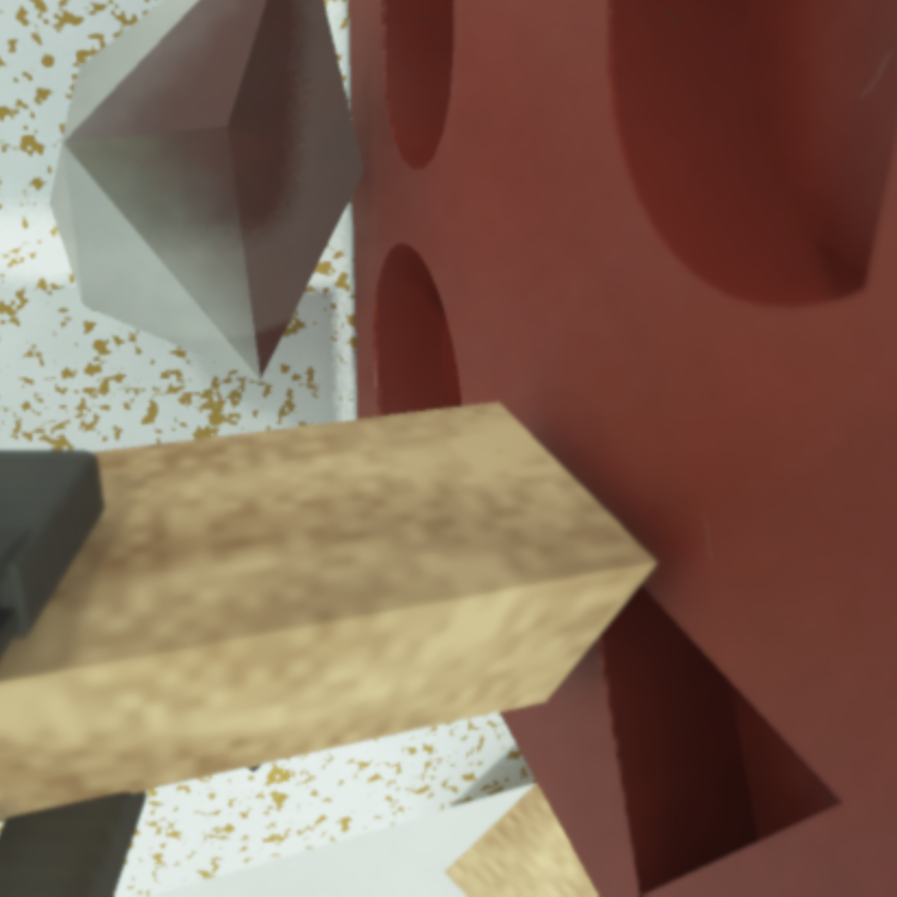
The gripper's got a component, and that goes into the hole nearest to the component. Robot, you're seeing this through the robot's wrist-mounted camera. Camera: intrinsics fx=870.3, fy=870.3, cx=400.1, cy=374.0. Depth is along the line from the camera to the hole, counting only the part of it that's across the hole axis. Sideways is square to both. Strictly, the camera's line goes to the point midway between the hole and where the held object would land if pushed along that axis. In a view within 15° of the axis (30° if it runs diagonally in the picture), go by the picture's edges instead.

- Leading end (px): (556, 552)
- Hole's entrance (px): (664, 725)
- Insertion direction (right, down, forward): [0.96, -0.11, 0.26]
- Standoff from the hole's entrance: 3.7 mm
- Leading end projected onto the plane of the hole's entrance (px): (584, 547)
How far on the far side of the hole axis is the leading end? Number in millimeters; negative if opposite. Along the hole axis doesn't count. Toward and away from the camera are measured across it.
8.4
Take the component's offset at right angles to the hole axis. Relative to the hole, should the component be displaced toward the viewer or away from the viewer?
Toward the viewer
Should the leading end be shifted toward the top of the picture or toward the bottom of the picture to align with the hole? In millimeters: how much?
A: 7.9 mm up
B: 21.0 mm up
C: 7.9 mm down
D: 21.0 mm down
D
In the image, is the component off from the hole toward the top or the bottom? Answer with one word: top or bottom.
top
